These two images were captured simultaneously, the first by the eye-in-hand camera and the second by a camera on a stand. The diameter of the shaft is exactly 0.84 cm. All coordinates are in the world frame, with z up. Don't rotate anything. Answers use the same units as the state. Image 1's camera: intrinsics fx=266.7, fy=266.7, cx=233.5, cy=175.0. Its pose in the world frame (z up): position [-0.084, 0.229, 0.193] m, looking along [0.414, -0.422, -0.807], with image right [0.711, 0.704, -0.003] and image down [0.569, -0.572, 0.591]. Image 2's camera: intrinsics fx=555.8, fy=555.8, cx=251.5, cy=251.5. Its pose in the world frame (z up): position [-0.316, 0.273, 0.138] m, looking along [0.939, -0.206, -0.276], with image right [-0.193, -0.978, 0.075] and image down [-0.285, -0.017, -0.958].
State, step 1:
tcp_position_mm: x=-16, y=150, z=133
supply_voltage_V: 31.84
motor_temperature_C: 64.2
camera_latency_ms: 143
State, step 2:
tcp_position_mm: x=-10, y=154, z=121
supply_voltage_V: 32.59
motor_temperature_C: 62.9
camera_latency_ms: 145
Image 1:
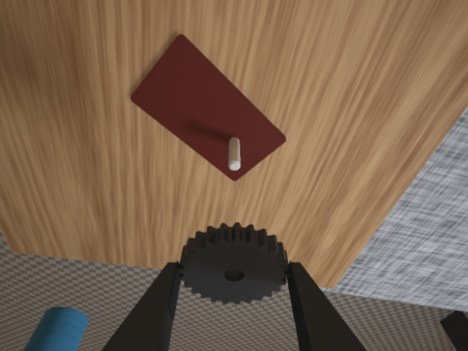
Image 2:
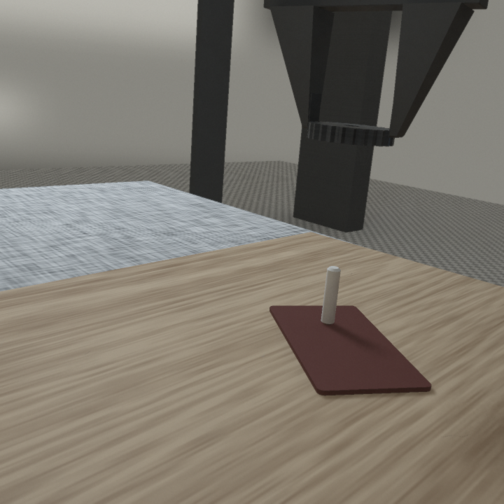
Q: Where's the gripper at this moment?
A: x=-10, y=154, z=121
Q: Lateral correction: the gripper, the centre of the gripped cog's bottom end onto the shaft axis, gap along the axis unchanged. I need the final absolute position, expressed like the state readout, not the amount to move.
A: x=-10, y=154, z=121
